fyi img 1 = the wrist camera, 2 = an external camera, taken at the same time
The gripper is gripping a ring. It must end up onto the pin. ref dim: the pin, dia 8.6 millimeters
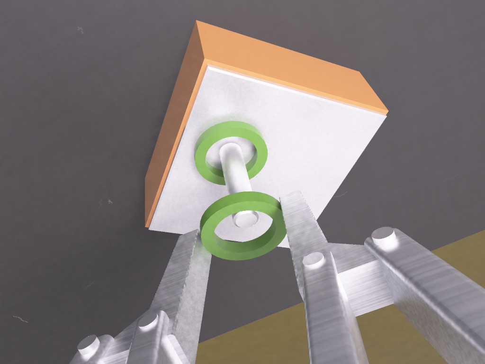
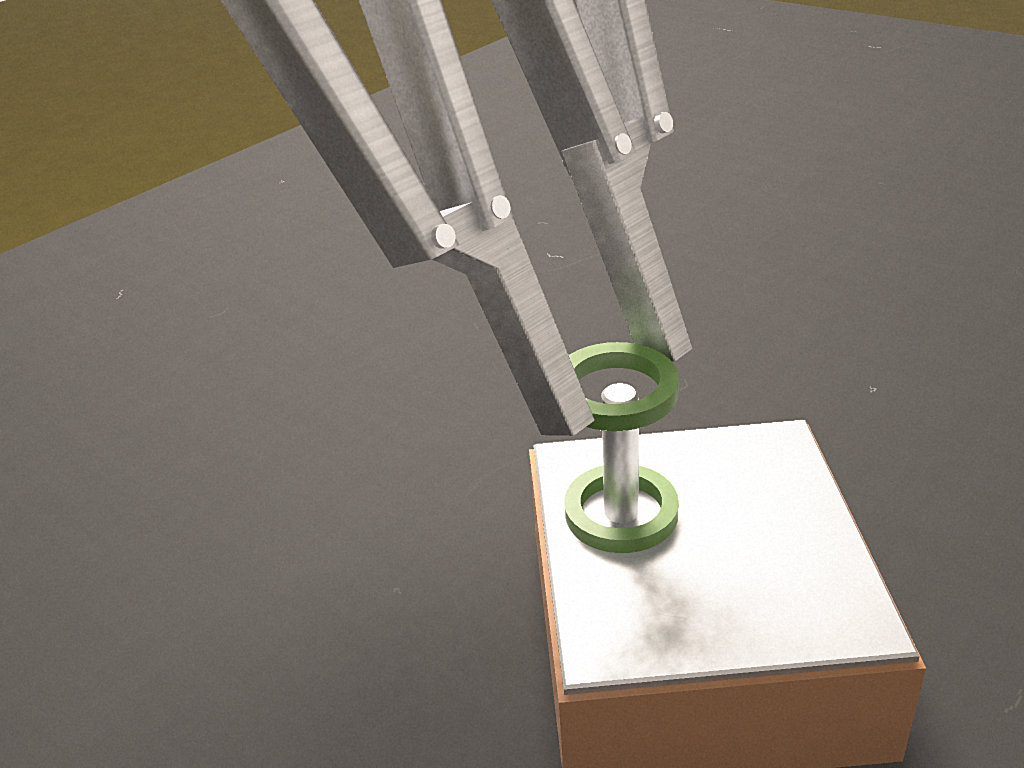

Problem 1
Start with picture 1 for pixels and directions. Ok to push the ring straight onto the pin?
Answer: Yes. It's lined up and straight, so guide it straight on.
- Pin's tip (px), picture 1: (246, 220)
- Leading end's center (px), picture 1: (242, 222)
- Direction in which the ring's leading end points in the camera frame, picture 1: [-0.16, -0.66, 0.73]
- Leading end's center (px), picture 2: (615, 393)
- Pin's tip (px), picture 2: (620, 392)
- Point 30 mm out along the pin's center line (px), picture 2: (618, 277)
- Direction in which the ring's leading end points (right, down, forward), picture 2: [0.08, 0.81, 0.59]
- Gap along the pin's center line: 0.3 mm
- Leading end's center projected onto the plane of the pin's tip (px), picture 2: (615, 394)
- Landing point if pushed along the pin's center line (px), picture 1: (242, 221)
